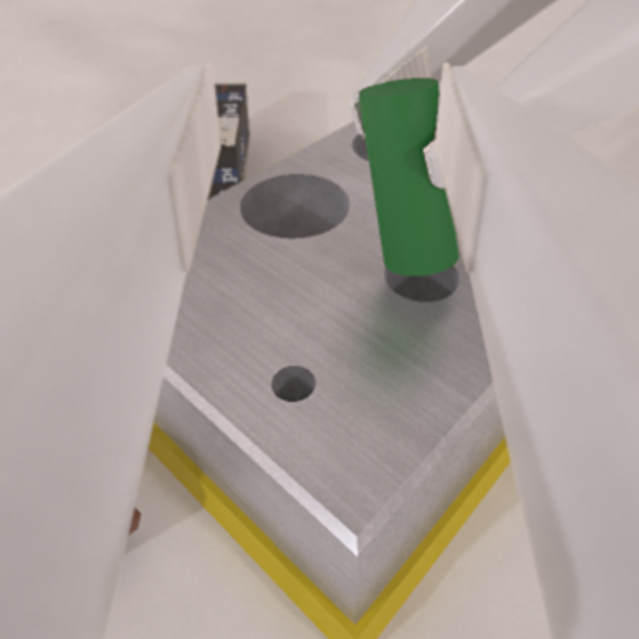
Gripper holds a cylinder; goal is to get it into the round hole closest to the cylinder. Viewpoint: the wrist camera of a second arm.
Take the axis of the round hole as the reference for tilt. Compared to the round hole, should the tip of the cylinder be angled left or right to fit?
Left.
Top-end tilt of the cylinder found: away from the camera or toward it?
The top end is tilted 14° away from the camera.
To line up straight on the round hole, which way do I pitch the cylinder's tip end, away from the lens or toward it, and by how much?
Away from the lens, 14°
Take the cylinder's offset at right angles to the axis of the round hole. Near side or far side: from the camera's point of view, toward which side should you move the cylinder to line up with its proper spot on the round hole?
Far side
